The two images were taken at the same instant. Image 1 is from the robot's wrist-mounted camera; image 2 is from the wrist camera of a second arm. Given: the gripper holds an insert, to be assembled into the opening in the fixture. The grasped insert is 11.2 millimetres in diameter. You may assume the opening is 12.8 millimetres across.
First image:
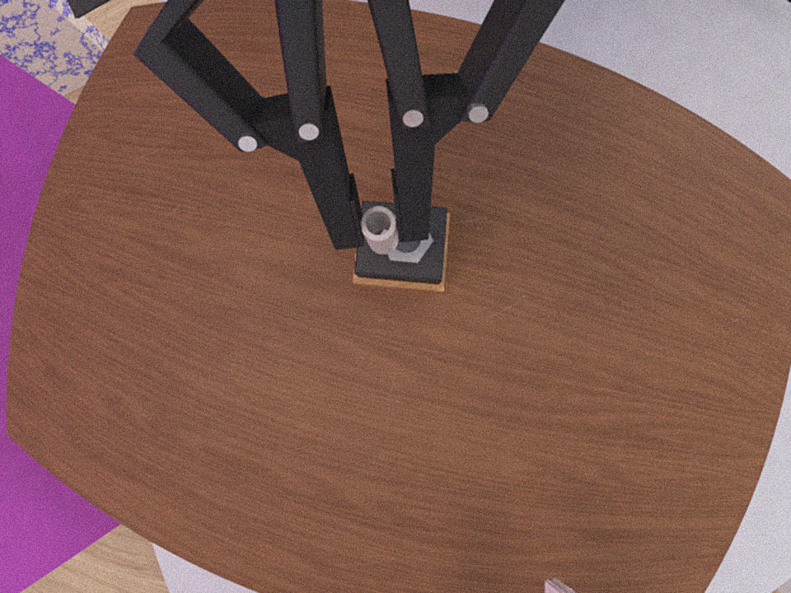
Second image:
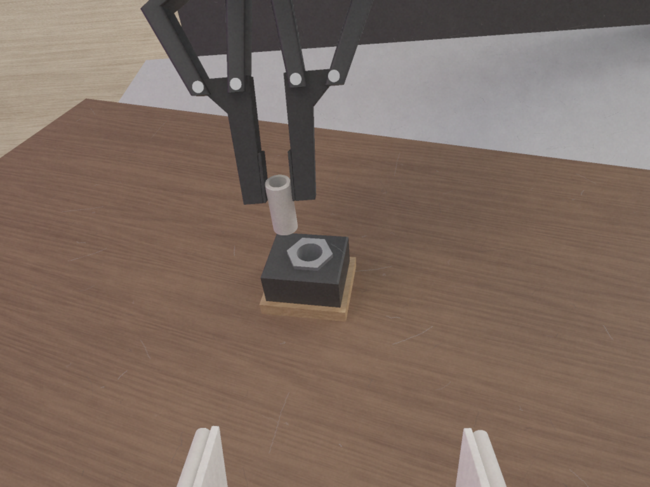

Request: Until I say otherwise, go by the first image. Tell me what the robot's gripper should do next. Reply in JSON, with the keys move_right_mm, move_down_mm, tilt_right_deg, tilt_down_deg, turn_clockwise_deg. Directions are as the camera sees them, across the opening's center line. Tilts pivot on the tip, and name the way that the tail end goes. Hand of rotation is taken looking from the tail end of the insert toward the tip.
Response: {"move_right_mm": 8.6, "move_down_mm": -4.7, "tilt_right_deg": 0, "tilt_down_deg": 0, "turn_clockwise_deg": 0}
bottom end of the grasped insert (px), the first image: (383, 239)
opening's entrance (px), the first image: (406, 238)
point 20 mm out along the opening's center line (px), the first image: (406, 227)
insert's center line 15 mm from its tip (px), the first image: (380, 230)
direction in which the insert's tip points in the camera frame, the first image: [0.03, 0.05, 1.00]
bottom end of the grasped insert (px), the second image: (285, 227)
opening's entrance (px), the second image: (309, 252)
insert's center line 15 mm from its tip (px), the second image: (281, 201)
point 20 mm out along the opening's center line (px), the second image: (305, 221)
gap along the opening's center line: 21 mm
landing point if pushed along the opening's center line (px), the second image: (291, 258)
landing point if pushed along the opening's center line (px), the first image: (386, 249)
